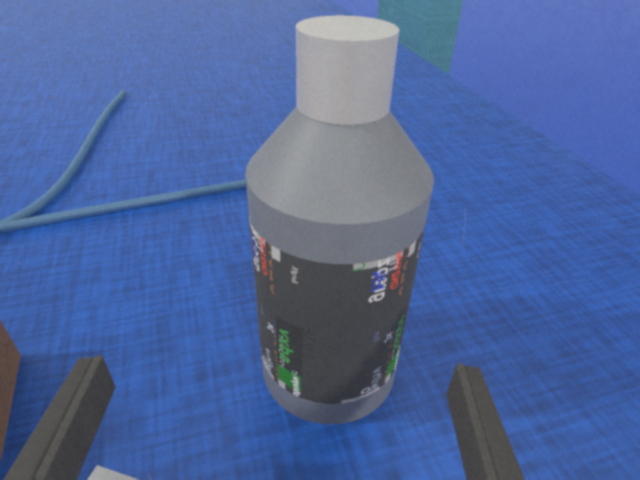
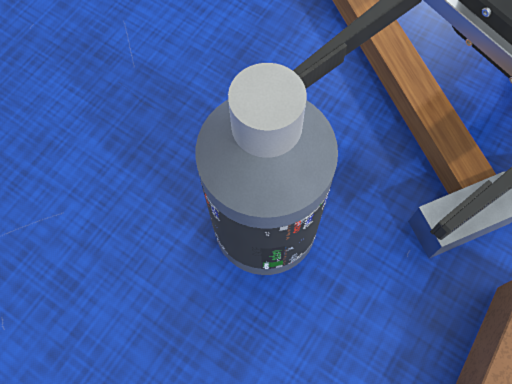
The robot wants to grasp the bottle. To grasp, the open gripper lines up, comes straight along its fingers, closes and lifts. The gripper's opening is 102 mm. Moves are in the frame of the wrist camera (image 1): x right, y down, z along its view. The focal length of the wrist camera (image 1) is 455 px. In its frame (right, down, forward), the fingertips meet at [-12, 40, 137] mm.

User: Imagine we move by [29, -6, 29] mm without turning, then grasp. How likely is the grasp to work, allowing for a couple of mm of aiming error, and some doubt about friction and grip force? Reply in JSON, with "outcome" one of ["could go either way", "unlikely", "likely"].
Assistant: {"outcome": "unlikely"}
